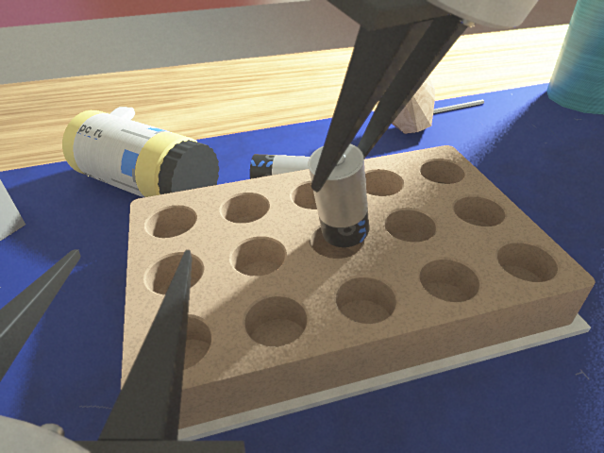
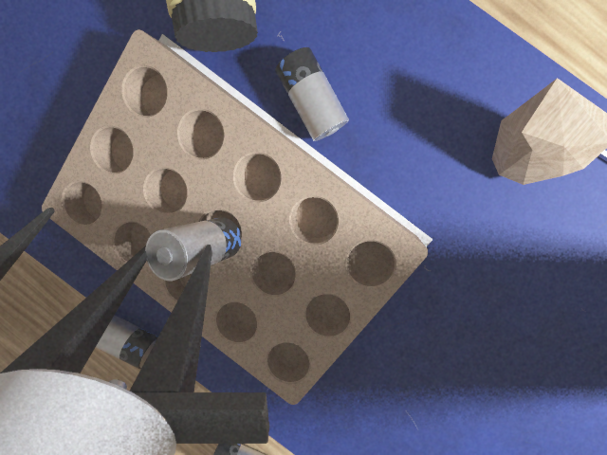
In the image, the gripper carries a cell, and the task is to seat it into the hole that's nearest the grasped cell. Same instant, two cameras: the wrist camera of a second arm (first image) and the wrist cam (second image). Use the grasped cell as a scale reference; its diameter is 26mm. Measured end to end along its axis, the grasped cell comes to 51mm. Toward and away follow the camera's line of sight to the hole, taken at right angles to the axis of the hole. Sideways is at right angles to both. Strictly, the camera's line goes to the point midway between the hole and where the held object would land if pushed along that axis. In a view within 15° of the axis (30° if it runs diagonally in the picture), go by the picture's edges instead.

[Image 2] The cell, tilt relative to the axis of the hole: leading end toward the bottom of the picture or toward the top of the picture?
Down
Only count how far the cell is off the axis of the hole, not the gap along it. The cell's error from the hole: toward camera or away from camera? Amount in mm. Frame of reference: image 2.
Toward camera, 3.6 mm.
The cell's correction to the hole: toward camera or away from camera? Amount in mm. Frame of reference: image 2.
Away from camera, 3.6 mm.
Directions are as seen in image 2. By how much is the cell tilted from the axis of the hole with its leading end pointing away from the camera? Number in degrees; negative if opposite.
-10.2
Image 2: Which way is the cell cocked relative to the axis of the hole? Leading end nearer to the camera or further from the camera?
Nearer
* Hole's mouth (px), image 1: (336, 239)
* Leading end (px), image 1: (345, 229)
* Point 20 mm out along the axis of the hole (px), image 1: (337, 210)
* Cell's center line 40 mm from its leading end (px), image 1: (337, 175)
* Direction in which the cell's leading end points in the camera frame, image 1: [0.16, 0.65, 0.74]
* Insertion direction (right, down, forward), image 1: [0.03, 0.76, 0.64]
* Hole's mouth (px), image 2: (219, 232)
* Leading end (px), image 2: (223, 237)
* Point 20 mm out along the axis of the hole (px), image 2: (205, 238)
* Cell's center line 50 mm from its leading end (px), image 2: (165, 255)
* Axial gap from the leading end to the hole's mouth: 4.7 mm
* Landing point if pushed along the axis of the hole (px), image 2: (226, 236)
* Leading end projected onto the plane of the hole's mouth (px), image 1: (345, 235)
